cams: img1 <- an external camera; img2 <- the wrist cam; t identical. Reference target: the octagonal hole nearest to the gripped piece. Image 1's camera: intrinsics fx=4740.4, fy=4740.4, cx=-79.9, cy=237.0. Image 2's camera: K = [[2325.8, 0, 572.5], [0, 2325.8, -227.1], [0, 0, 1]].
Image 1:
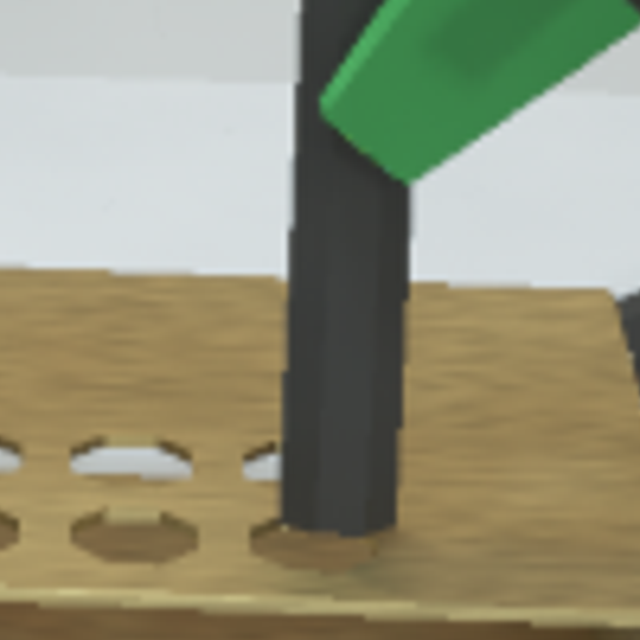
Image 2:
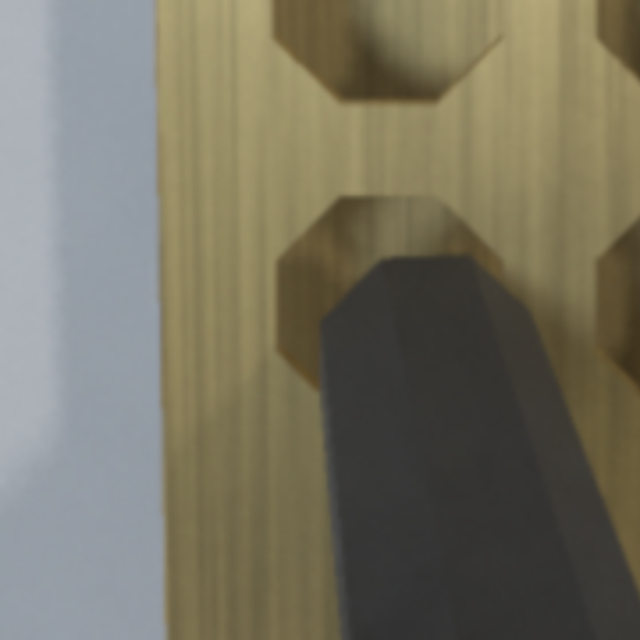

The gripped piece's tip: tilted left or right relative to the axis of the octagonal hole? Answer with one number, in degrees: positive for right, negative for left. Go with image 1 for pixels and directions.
1

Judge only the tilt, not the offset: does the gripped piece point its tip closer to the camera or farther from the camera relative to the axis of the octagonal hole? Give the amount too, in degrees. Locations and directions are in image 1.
8° closer

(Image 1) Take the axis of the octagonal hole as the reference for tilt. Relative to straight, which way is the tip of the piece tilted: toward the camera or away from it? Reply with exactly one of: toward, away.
toward

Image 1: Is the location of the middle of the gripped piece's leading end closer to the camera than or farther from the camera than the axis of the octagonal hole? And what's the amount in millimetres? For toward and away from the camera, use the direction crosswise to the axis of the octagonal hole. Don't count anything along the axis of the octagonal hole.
3.0 mm farther

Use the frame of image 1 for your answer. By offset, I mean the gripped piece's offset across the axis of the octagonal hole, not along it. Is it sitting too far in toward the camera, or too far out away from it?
Too far out away from it
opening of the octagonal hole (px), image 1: x=312, y=542
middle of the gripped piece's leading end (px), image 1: x=336, y=518
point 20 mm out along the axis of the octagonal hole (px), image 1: x=322, y=400
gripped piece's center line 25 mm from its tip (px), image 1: x=345, y=329
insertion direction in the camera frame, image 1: [-0.03, 0.93, 0.38]
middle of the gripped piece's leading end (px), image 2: x=426, y=359
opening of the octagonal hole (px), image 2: x=389, y=306
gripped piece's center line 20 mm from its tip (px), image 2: x=450, y=465
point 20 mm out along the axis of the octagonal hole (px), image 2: x=364, y=408
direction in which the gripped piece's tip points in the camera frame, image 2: [-0.14, -0.08, 0.99]
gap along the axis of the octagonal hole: 2.3 mm
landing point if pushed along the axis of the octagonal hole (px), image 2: x=428, y=347
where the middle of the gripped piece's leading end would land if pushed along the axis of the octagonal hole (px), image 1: x=335, y=534

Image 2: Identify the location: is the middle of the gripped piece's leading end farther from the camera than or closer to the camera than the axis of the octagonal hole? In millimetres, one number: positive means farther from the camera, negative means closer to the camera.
2.4

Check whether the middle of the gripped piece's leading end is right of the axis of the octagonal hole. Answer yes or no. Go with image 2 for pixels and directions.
yes

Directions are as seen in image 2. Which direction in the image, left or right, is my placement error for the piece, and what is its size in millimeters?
Right, 3.3 mm
